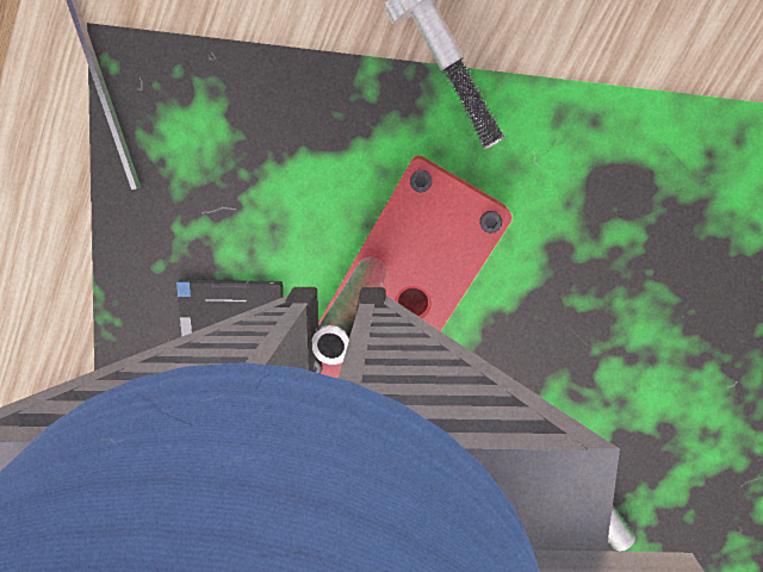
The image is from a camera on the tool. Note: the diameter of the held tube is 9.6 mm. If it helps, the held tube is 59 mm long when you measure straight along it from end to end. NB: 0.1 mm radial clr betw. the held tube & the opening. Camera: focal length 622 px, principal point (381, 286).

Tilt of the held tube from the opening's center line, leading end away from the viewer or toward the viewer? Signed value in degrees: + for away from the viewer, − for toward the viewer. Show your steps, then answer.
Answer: Leading end at (371, 271)
50 mm back along its center line: (339, 330)
If it were straight, that would be at (351, 325)
The difference has a component of 7.2 px away from the viewer
At about 3.9 px/mm, that's 7.2 / 3.9 = 1.8 mm
Its rear end leans asin(1.8 / 50) = 2° that way, so its leading end points toward the viewer
Final answer: -2
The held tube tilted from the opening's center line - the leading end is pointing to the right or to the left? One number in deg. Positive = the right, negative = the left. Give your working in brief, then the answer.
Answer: Leading end at (371, 271)
50 mm back along its center line: (339, 330)
If it were straight, that would be at (351, 325)
The difference has a component of 10.6 px to the left
At about 4.18 px/mm, that's 10.6 / 4.18 = 2.5 mm
Its rear end leans asin(2.5 / 50) = 3° that way, so its leading end points to the right
Final answer: +3
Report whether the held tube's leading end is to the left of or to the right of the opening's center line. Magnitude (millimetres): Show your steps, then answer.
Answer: Leading end at (371, 271), opening at (412, 303)
Gap along the axis ≈ 3.3 mm
Pushed straight in, it lands at (372, 268)
Its miss has a component of 47.0 px to the left
Scale that way ≈ 3.1 px/mm
Offset = 47.0 / 3.1 = 15.2 mm
Final answer: 15.2 mm left
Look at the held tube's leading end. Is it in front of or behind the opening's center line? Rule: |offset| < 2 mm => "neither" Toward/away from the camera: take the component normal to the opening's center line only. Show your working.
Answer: Leading end at (371, 271), opening at (412, 303)
Gap along the axis ≈ 3.3 mm
Pushed straight in, it lands at (372, 268)
Its miss has a component of 24.6 px toward the viewer
Scale that way ≈ 2.97 px/mm
Offset = 24.6 / 2.97 = 8.3 mm
Final answer: in front
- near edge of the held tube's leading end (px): (374, 257)
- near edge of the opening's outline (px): (416, 289)
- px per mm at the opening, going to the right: 3.1
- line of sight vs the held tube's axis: 19°
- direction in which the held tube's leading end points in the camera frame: [0.14, -0.30, 0.94]
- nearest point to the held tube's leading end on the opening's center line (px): (412, 306)
